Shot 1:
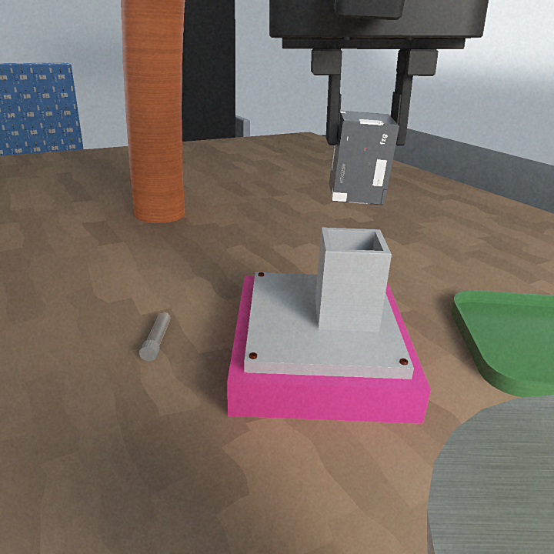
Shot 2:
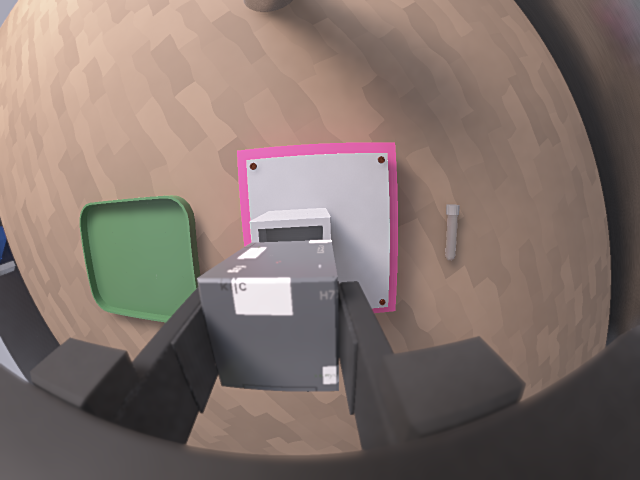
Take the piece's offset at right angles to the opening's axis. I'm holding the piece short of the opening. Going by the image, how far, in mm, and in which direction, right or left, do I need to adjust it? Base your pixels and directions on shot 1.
2.9 mm, right
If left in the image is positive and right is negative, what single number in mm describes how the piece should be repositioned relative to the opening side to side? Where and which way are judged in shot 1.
-2.9 mm
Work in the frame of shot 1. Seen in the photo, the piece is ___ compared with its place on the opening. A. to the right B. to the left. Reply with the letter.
B
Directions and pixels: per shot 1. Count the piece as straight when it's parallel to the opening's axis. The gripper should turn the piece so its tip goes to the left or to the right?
So the tip goes to the right.
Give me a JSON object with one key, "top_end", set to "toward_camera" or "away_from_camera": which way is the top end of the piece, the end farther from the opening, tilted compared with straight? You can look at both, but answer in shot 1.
{"top_end": "toward_camera"}
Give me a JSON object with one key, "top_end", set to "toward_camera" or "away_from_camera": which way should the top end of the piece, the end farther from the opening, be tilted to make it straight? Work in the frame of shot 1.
{"top_end": "away_from_camera"}
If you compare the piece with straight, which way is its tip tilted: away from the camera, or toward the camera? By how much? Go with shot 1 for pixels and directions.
Away from the camera, 2 degrees
